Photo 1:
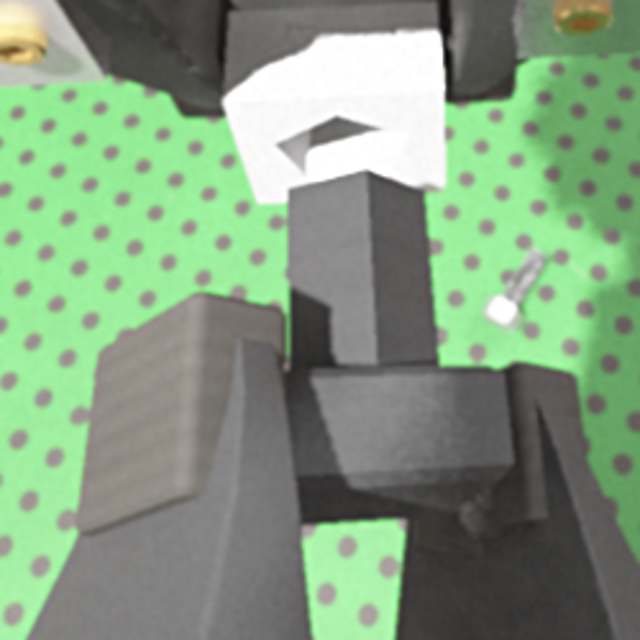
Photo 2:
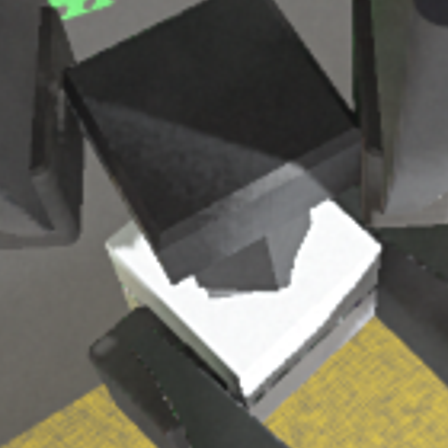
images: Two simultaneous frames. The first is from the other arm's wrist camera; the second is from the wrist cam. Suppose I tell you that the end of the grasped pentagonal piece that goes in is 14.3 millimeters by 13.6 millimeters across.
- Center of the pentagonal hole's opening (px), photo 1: (343, 150)
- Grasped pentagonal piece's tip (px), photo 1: (353, 198)
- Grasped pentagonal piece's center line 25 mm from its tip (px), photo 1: (365, 451)
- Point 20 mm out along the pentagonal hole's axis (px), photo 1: (343, 328)
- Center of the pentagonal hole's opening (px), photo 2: (243, 244)
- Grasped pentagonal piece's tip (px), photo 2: (245, 238)
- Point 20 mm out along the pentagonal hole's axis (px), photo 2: (231, 164)
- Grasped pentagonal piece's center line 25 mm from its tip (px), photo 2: (215, 124)
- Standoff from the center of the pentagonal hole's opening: 7.1 mm
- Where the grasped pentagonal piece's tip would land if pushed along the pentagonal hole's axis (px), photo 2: (249, 264)
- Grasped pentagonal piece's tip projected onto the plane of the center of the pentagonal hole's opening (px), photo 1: (352, 139)

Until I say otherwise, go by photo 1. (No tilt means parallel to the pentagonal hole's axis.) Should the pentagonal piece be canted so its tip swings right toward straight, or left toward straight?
Right

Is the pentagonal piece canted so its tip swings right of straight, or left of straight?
Left

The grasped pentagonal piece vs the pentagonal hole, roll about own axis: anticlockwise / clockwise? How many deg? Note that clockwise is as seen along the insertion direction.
Clockwise, 14°

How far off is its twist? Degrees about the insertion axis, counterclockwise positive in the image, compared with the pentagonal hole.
-14

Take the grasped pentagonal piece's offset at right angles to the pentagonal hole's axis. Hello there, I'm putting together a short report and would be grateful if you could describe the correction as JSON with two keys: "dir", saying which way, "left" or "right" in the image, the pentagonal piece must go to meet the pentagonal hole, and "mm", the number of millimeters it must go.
{"dir": "left", "mm": 1.0}

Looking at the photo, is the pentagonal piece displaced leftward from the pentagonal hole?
No

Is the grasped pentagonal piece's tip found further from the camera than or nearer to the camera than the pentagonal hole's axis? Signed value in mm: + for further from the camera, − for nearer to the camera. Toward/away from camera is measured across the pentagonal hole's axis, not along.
-2.4

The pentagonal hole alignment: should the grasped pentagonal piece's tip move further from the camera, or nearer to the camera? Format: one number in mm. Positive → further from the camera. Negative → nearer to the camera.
+2.4

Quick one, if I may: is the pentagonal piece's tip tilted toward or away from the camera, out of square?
Toward

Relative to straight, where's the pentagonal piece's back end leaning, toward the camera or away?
It's leaning away from the camera.

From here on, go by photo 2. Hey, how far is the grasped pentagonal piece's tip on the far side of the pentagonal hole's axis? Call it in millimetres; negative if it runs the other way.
-2.6

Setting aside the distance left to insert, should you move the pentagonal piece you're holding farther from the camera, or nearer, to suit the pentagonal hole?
Farther
